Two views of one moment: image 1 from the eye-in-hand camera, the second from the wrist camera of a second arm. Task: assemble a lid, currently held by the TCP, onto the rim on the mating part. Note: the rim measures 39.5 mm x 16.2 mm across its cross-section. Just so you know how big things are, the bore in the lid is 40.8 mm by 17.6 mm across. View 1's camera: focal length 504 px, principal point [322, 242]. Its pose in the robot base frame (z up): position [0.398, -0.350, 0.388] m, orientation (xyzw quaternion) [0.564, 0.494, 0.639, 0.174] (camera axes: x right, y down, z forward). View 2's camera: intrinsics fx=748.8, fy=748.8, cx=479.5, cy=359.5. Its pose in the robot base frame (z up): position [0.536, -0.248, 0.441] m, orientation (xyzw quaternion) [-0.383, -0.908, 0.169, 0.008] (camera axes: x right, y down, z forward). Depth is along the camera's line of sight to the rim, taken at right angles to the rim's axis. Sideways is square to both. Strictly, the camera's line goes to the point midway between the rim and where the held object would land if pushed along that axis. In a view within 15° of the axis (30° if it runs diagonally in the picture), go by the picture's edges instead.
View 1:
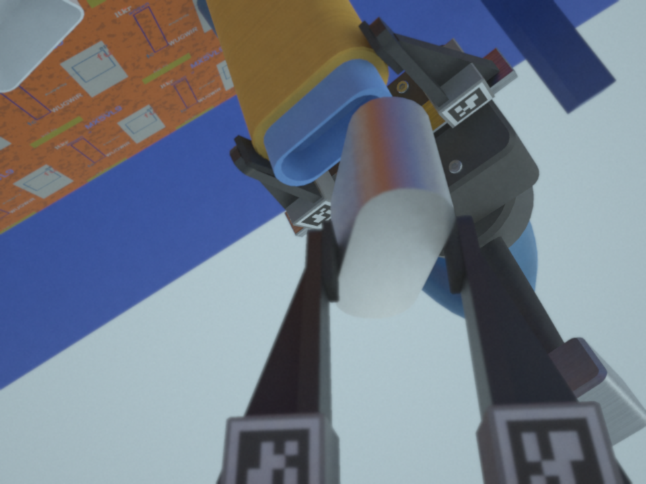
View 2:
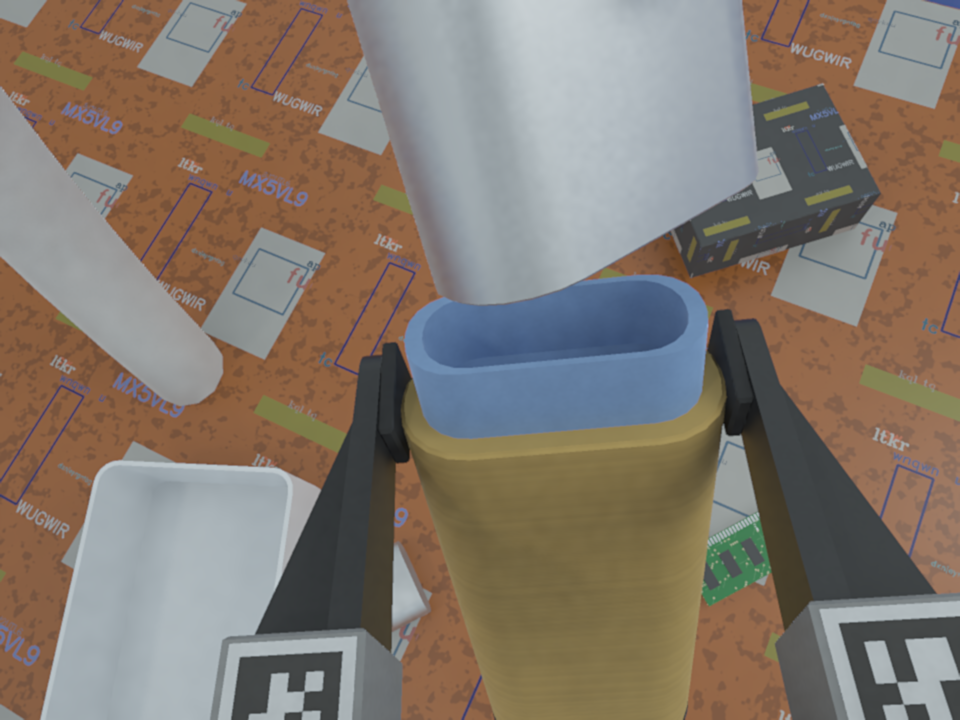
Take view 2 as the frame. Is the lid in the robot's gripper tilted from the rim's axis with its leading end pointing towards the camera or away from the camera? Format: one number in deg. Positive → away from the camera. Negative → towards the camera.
-17
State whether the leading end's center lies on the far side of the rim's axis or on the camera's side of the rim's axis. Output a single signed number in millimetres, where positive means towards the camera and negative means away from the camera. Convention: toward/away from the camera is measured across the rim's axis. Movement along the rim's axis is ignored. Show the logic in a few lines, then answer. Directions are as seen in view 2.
View 2: leading end at [602, 225], rim at [552, 322]
View 1: leading end at [376, 169], rim at [333, 140]
Let g be the gap along the axis, d the offset away from view 2's camera, and s the offset to the right in view 2
s ≈ 6.8 mm
In view 2 it looks 10.4 mm out along the axis: 0.75 g + 0.66 d - 0.03 s = 10.4
In view 1 it looks 11.3 mm out along the axis: 0.74 g - 0.64 d - 0.2 s = 11.3
Solving: g = 15.6 mm, d = -1.7 mm
Final answer: 1.7
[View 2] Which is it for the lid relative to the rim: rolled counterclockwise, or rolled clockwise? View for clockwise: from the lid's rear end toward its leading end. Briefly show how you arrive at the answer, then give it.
Across its leading end, its midline runs from [455, 303] to [720, 163]
Matched to the rim, that would run from [424, 266] to [797, 180]
So it's rolled about 41° counterclockwise
Final answer: counterclockwise
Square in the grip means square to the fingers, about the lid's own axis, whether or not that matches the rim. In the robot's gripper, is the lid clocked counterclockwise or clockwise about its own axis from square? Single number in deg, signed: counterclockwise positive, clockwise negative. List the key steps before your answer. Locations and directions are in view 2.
Across its leading end, its midline runs from [455, 303] to [720, 163]
Square in the fingers, that would run from [503, 309] to [673, 166]
So it's rolled about 18° clockwise
Final answer: -18
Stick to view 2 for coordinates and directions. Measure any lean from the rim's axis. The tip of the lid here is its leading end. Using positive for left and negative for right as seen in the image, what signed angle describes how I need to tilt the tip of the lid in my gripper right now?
8°
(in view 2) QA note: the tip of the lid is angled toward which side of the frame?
Right
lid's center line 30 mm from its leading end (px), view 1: [388, 257]
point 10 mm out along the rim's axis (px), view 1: [344, 166]
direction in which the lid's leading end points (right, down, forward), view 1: [-0.02, -0.74, 0.68]
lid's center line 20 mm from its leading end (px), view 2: [566, 41]
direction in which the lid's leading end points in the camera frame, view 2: [0.26, 0.87, 0.43]
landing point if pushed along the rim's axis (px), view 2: [606, 327]
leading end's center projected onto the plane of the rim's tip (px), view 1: [356, 129]
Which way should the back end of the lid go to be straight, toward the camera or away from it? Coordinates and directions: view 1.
Away from the camera, by 14°.
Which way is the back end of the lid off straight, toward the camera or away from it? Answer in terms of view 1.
Toward the camera, by 14°.
